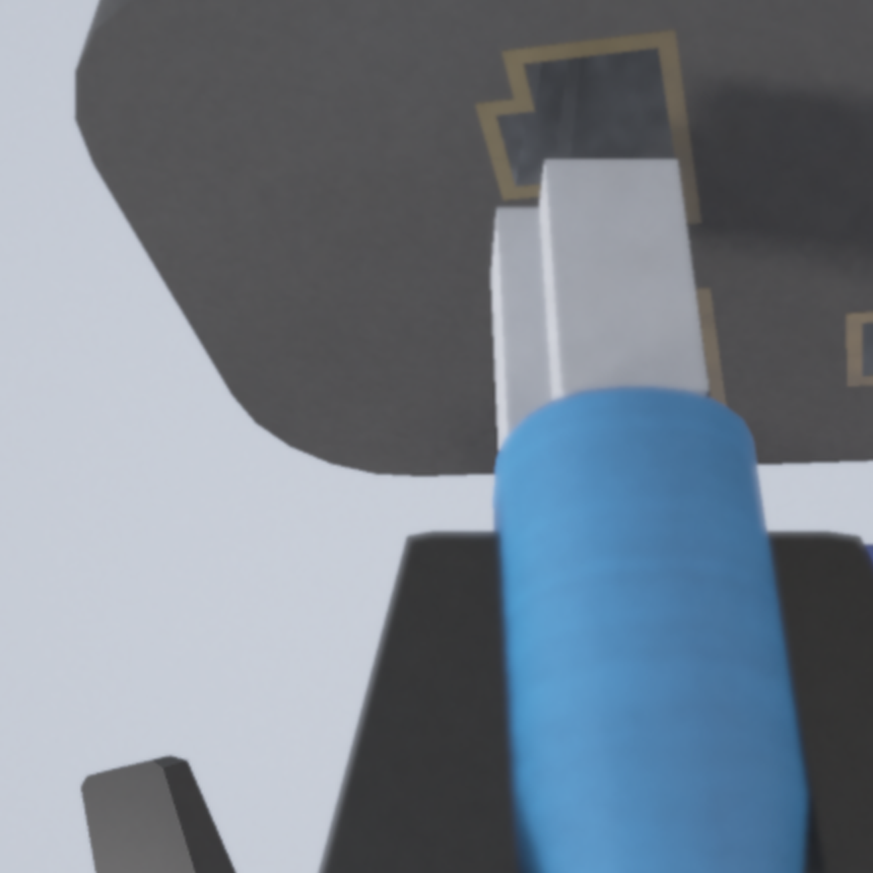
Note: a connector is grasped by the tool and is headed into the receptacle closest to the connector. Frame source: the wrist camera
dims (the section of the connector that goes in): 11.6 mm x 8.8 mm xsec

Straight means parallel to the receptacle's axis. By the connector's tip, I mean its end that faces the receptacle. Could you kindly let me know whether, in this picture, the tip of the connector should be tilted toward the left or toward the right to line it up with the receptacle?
The tip should be tilted toward the right.
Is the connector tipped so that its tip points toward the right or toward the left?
Its tip points toward the left.
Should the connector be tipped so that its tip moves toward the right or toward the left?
Its tip should move toward the right.
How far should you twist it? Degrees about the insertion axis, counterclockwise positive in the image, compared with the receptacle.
+15.5
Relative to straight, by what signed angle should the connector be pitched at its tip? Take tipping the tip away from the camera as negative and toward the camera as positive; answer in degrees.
+1.8°
